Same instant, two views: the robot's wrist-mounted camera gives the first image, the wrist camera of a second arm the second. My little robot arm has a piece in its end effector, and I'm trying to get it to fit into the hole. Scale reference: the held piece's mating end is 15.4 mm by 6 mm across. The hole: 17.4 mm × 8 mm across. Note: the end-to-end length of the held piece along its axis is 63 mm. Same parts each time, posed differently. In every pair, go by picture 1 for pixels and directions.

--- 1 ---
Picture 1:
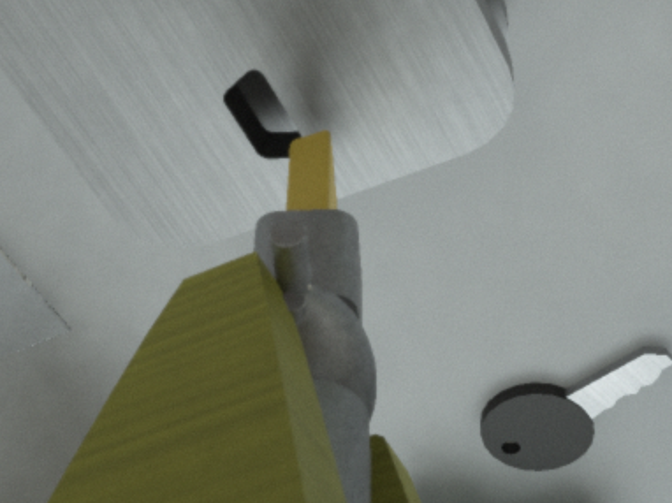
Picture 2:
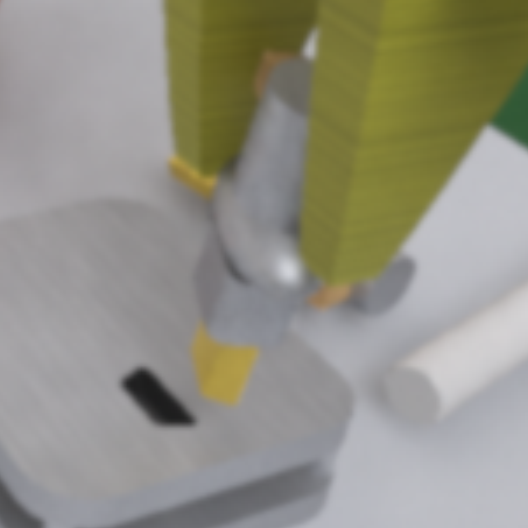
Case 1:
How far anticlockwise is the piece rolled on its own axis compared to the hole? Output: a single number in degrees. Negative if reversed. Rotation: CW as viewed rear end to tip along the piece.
-24
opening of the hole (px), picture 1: (263,119)
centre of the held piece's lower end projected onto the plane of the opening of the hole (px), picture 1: (319,133)

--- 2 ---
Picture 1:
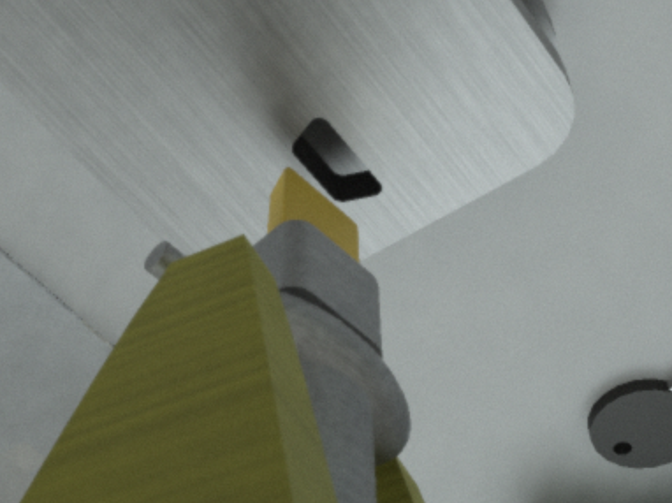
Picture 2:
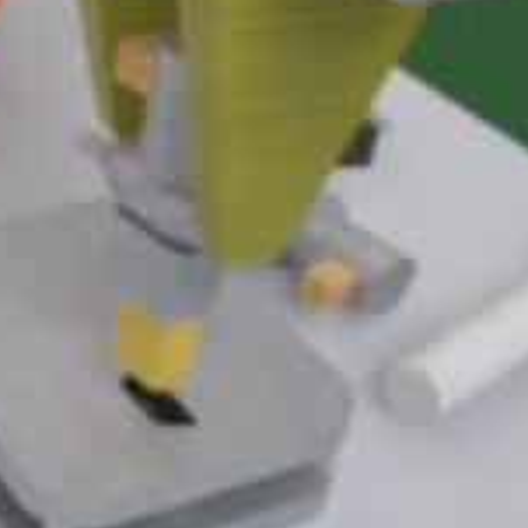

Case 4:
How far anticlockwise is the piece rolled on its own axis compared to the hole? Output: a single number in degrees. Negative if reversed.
+9
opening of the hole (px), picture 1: (333,164)
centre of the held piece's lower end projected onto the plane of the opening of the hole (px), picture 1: (312,174)

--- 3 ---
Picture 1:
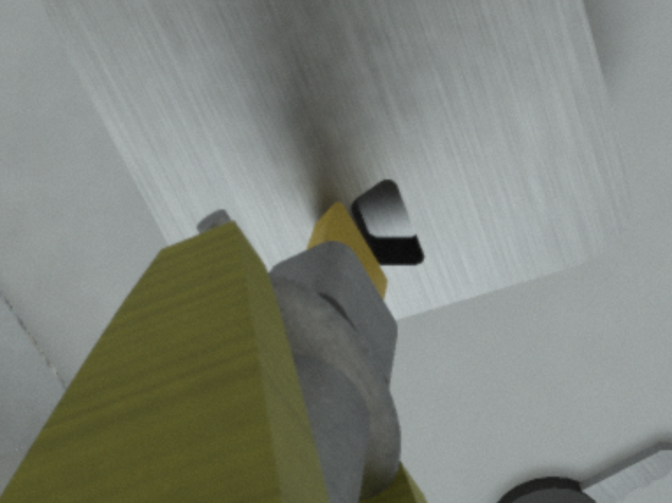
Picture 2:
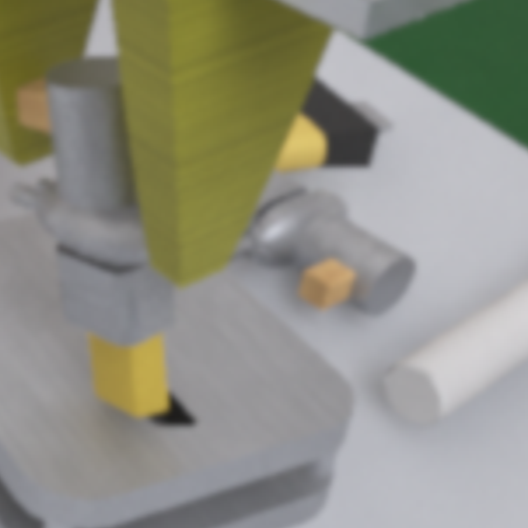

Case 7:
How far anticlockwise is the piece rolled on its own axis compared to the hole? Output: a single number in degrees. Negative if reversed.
+11
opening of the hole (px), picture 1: (386,227)
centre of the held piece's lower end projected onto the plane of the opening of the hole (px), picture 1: (347,240)
